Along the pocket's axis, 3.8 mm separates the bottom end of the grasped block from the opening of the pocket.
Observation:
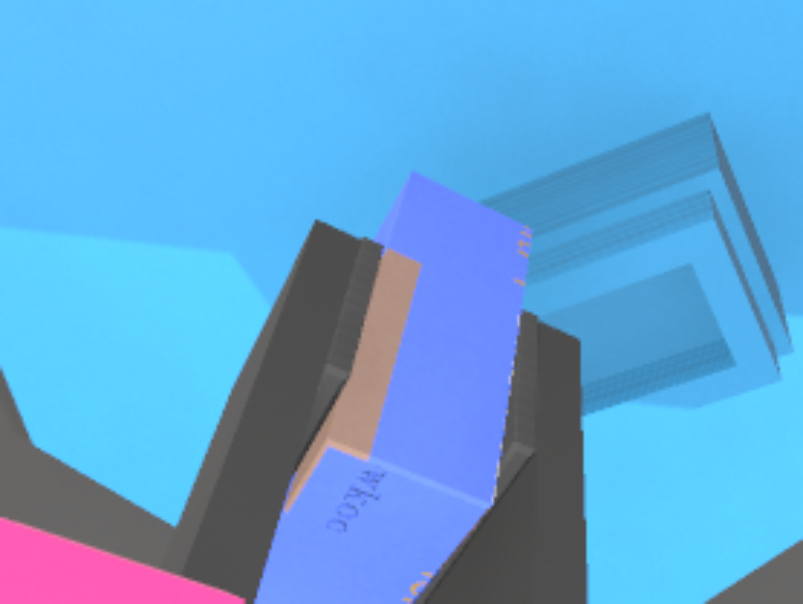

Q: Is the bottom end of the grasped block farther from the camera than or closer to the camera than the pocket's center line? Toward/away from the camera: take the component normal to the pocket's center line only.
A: Closer
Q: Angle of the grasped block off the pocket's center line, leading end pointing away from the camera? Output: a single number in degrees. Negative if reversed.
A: -5.6
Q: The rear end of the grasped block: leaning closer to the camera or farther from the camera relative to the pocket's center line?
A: Farther
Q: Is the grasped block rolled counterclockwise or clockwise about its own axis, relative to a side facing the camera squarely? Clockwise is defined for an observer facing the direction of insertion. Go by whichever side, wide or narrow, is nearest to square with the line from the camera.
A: Clockwise
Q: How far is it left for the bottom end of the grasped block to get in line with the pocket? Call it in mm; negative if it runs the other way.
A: -22.6
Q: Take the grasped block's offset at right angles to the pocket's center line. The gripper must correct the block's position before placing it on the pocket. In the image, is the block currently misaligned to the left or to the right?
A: To the left
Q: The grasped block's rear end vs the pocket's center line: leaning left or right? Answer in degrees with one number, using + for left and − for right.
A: 0.4
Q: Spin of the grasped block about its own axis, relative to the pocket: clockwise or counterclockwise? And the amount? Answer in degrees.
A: 36.1° counterclockwise
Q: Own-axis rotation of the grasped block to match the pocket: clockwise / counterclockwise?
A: Clockwise
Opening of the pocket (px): [605, 353]
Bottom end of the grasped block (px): [422, 283]
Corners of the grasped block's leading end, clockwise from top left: [412, 168], [533, 227], [430, 380], [321, 333]
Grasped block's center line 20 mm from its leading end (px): [390, 405]
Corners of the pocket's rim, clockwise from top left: [471, 341], [690, 262], [736, 365], [528, 434]
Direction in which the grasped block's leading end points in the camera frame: [0.03, -0.64, 0.77]
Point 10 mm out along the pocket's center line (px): [604, 404]
